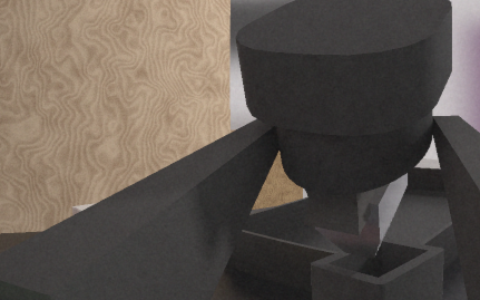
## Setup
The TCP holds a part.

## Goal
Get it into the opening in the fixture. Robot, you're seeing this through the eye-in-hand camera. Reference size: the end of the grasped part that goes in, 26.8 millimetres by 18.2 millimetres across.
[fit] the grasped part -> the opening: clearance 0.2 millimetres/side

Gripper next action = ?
Tilt the part's top 2.3° to the right and 23.9° further from the camera, pivoting on its bottom. Twist it 17.4° clockwise, as seen from its top. Shift the part 4.0 mm to the right and 2.1 mm further from the camera. Then guide it straight in.
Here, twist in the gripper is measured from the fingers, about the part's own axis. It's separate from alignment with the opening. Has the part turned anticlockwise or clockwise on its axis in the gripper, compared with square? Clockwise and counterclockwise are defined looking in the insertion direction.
clockwise
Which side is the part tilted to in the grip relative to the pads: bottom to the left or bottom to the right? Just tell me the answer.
right
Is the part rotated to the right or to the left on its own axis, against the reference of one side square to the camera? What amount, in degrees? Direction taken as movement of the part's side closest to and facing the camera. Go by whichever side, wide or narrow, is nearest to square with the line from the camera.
left, 22.1°
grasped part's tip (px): [366, 241]
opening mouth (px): [380, 257]
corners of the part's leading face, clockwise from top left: [360, 225], [387, 230], [373, 258], [345, 252]
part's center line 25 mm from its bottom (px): [361, 173]
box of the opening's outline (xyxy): [327, 240, 428, 277]
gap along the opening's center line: 6.0 mm
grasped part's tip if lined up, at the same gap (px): [379, 239]
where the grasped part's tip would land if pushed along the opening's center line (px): [366, 259]
